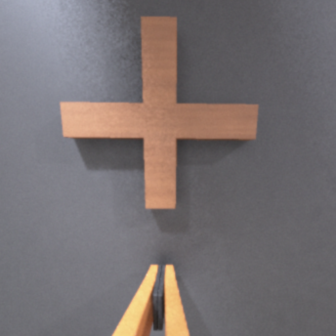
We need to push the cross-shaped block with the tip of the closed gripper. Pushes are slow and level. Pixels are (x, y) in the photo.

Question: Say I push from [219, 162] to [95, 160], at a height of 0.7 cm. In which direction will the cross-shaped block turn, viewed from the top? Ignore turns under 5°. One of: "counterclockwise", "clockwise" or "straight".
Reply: clockwise
